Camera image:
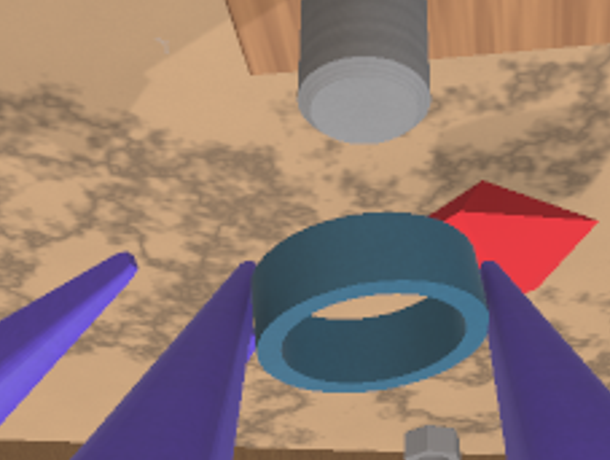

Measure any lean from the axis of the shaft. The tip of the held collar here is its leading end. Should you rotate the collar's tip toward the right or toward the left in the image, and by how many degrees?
Toward the right, 7.8°
